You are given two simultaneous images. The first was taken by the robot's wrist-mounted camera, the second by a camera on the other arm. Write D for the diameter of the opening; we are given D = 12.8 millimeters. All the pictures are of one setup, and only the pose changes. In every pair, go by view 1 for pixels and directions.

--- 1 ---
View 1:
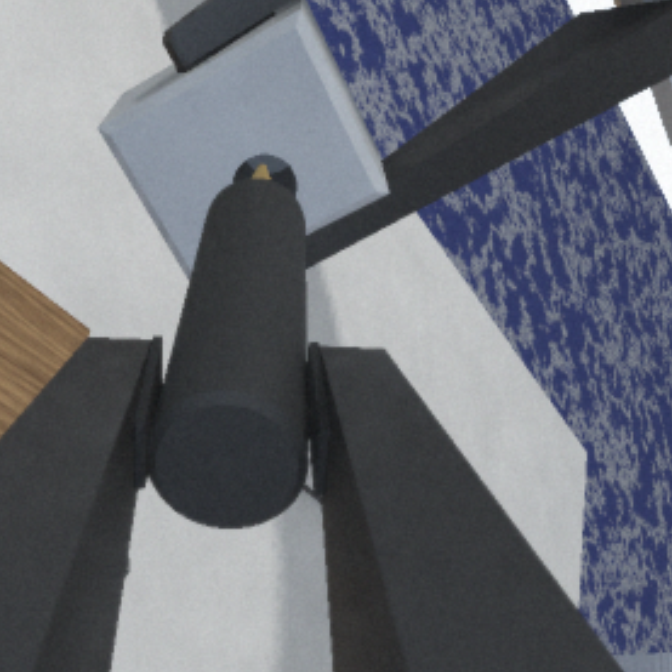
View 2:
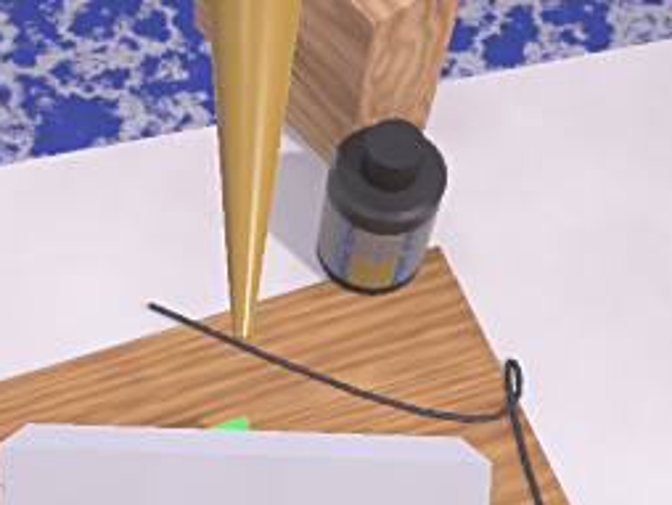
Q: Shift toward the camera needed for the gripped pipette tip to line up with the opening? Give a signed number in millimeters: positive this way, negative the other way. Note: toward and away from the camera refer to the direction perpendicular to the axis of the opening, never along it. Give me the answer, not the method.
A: -6.2

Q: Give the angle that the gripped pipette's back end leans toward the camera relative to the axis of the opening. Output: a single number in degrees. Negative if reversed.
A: 0

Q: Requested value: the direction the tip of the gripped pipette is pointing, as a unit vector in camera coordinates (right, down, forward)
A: [0.08, -0.50, 0.86]

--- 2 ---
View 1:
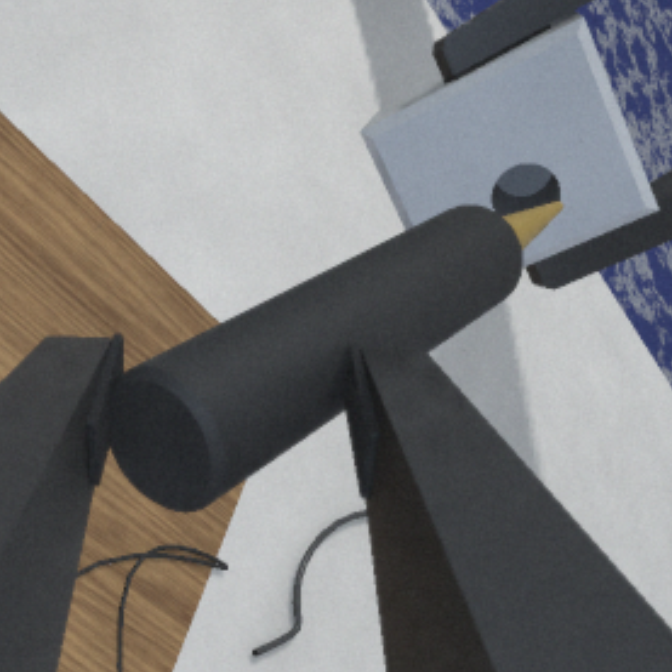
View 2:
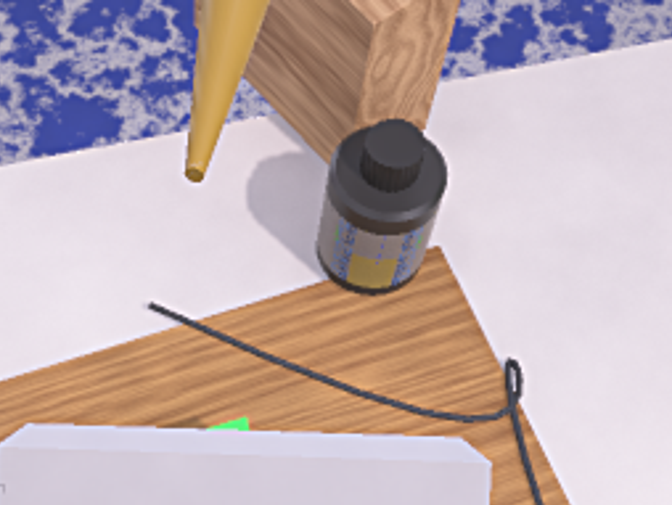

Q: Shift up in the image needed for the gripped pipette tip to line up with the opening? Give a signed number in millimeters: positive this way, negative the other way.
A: -3.3

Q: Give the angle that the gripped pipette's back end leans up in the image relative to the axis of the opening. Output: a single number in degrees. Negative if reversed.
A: -3

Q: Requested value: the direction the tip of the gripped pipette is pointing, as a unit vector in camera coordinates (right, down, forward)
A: [0.62, -0.38, 0.69]

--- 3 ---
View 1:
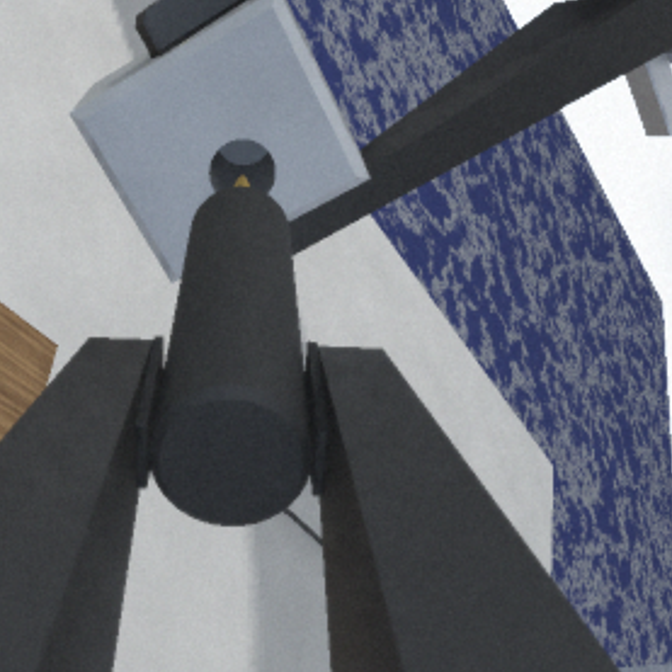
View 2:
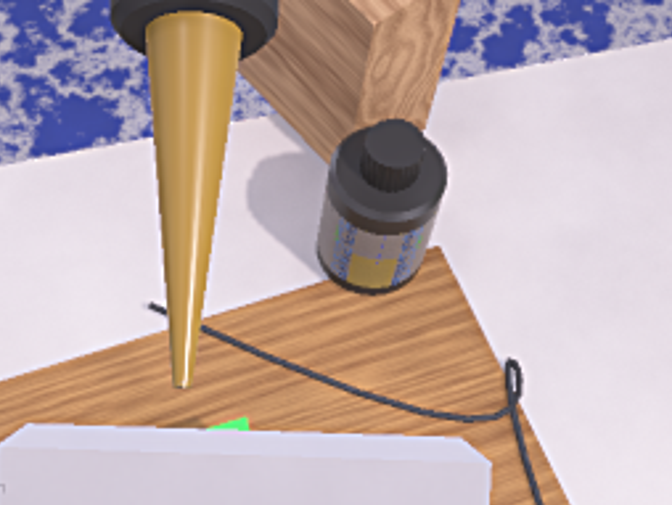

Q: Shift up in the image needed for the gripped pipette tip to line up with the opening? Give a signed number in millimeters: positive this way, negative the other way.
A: 0.0

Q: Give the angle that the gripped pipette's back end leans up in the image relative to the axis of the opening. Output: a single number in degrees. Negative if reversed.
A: 0

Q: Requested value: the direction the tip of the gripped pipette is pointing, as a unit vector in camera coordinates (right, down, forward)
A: [0.04, -0.48, 0.88]
